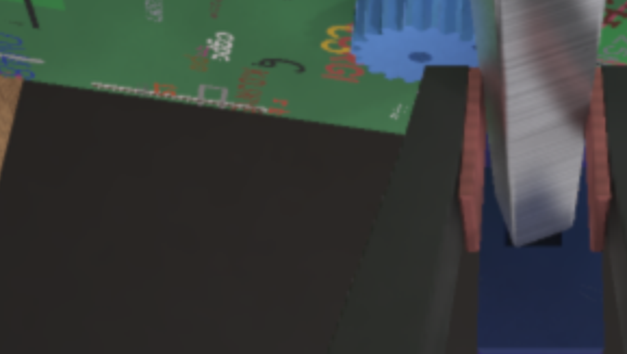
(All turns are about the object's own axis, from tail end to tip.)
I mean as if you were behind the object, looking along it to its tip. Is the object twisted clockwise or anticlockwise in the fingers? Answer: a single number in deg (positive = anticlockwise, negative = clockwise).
20

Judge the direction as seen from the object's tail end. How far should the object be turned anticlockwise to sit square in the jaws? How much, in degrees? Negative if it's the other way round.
-20
